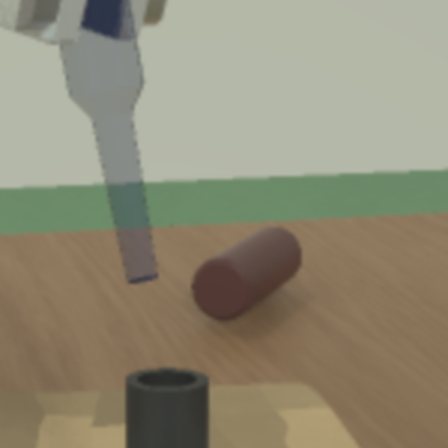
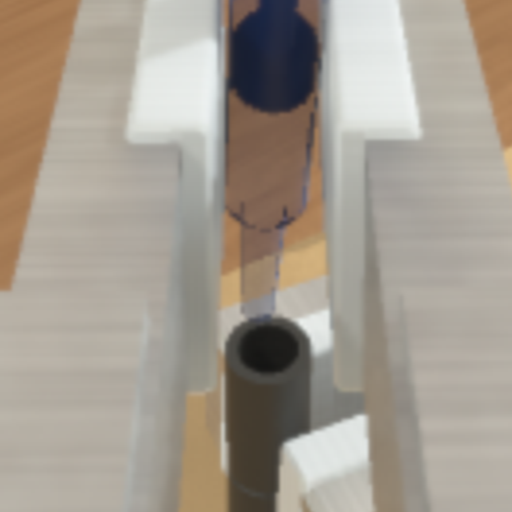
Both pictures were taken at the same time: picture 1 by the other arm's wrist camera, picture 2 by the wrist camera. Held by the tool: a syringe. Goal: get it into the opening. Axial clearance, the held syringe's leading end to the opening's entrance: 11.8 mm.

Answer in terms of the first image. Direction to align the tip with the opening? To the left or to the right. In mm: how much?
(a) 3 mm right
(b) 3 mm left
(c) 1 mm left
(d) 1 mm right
a

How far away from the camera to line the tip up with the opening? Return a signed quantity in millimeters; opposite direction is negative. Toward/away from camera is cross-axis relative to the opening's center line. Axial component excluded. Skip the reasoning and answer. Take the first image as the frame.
-3

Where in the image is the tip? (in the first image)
(142, 279)

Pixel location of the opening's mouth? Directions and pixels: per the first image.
(167, 379)

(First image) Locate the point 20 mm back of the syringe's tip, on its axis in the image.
(111, 114)

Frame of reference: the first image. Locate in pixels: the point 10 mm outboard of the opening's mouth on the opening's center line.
(167, 299)

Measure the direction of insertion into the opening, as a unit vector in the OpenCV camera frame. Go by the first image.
[0.00, 0.95, 0.33]

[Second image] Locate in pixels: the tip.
(256, 307)

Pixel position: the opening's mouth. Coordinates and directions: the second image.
(268, 349)

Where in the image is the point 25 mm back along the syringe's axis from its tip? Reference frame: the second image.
(265, 181)

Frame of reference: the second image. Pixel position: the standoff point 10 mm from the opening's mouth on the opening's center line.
(268, 292)

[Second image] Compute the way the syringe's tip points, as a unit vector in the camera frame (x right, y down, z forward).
[-0.05, 0.69, 0.72]

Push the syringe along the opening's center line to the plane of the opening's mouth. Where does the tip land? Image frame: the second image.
(256, 375)

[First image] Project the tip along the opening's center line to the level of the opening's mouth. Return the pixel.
(143, 372)

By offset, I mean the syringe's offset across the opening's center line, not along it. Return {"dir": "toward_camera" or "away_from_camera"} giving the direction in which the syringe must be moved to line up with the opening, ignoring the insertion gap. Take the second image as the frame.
{"dir": "away_from_camera"}

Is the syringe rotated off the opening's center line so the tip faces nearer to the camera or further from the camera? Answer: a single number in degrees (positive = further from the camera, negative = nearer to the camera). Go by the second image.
10

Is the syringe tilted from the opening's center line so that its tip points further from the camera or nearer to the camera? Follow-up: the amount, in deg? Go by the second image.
10° further
